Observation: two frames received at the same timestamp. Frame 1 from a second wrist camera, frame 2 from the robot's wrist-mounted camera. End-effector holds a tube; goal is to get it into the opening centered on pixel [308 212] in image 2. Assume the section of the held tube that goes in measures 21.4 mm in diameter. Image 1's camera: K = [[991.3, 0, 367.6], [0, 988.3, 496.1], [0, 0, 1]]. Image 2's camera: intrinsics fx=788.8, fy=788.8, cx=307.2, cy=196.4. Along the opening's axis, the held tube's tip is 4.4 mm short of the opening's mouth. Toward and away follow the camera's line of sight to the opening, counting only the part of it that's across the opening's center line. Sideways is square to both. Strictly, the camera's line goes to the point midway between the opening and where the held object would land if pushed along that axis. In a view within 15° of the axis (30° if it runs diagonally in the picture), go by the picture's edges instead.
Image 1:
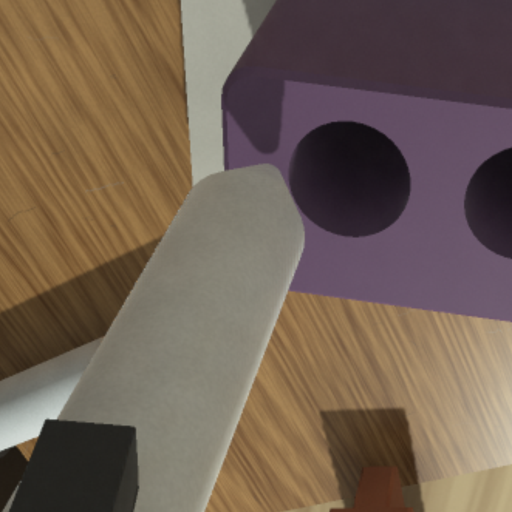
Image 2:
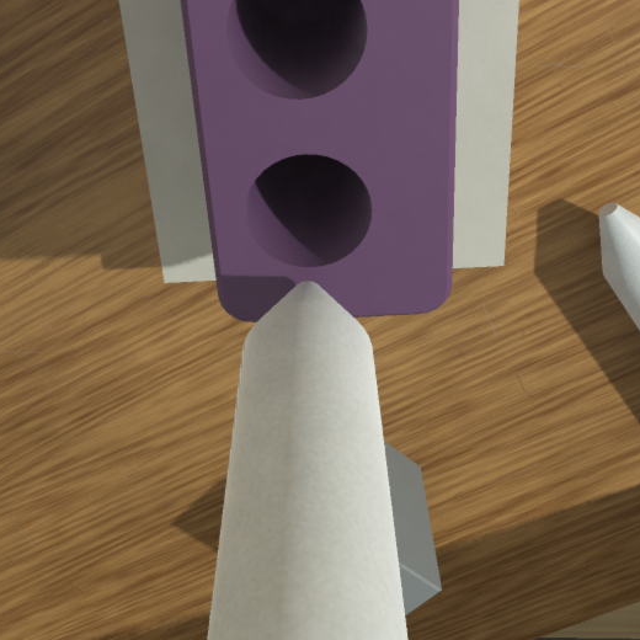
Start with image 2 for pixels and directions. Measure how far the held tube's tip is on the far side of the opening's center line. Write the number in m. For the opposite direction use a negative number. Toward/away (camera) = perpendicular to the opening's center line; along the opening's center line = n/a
0.0145

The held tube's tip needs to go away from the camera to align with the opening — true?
no
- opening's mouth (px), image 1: (349, 181)
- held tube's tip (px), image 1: (267, 177)
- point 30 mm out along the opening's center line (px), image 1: (319, 266)
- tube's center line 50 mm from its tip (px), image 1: (193, 333)
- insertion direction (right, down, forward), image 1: [0.15, -0.69, 0.71]
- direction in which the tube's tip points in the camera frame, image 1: [0.15, -0.69, 0.71]
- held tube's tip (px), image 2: (307, 293)
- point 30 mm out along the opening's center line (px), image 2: (308, 304)
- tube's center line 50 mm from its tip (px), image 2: (307, 504)
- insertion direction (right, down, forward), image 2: [0.00, -0.43, 0.90]
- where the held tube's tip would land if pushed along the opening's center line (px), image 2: (307, 280)
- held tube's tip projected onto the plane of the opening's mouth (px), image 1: (273, 166)
